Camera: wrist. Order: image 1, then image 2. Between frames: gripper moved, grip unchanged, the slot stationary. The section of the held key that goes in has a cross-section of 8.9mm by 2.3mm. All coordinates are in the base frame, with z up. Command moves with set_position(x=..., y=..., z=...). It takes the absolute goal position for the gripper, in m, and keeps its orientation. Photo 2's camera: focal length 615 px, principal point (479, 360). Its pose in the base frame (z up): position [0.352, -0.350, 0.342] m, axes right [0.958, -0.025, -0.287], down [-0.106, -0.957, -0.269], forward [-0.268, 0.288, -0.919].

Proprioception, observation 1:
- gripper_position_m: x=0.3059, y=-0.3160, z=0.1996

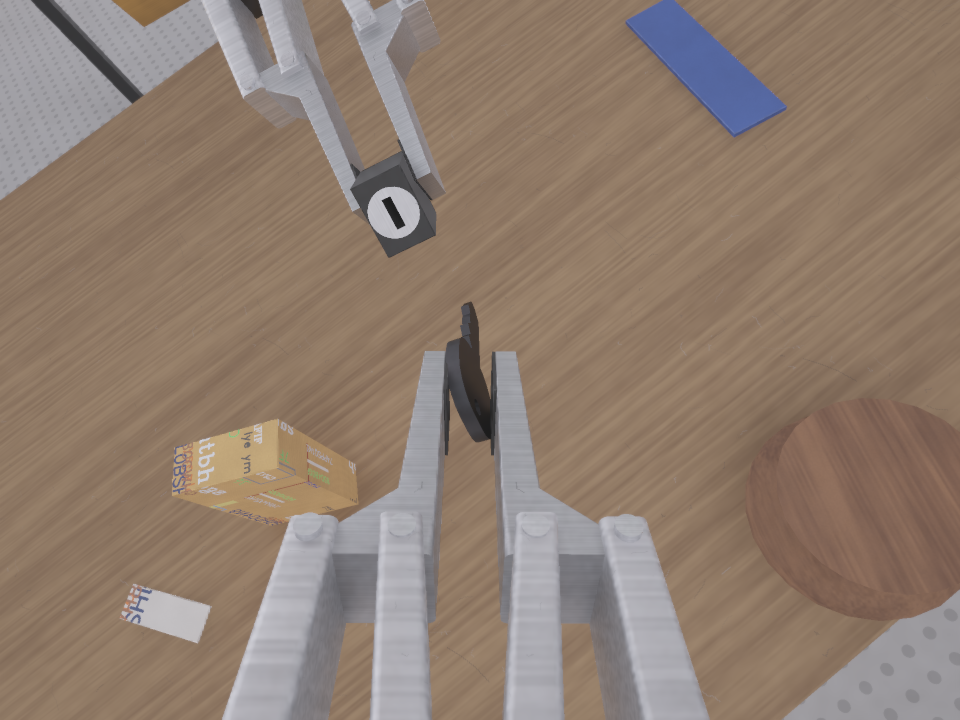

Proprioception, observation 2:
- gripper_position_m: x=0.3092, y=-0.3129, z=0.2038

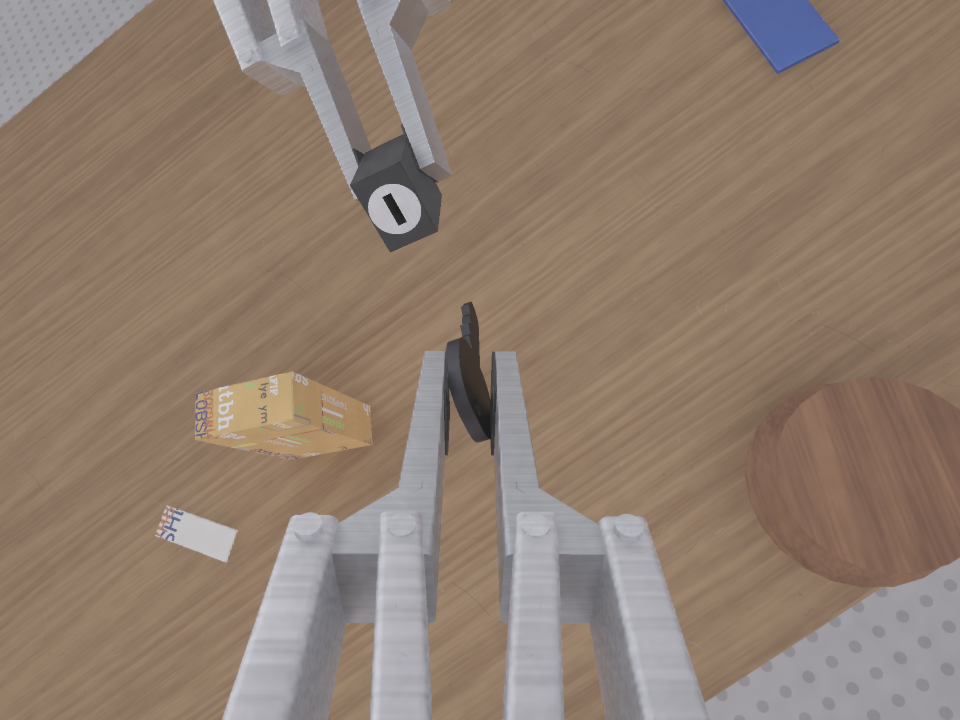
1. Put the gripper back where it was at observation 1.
set_position(x=0.3059, y=-0.3160, z=0.1996)
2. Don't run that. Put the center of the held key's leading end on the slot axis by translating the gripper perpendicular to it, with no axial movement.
set_position(x=0.2952, y=-0.2975, z=0.2286)
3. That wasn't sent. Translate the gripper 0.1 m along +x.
set_position(x=0.4092, y=-0.3129, z=0.2038)
